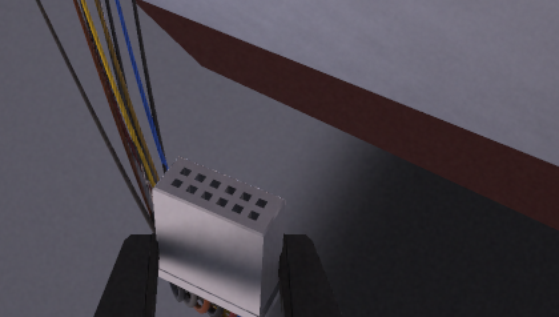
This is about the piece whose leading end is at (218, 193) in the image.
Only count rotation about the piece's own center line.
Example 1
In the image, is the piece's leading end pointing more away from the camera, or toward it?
Toward
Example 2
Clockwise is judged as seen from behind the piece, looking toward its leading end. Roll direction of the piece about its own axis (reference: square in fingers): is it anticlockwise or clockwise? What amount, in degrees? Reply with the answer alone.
Anticlockwise, 29°
